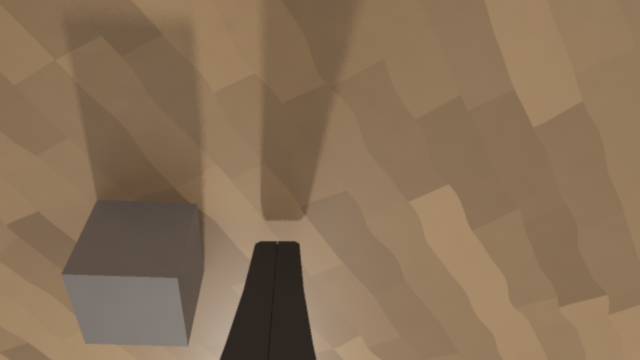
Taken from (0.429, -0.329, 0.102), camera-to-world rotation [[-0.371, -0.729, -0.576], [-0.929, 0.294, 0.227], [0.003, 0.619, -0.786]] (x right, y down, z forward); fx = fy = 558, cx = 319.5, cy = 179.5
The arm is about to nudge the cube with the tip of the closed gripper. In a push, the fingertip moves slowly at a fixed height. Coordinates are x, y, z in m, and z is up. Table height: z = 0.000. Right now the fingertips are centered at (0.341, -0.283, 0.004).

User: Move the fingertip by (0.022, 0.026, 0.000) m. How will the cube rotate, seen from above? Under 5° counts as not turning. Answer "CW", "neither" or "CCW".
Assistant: CCW

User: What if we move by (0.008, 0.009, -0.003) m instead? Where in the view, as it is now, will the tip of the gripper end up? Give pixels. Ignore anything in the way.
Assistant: (230, 227)
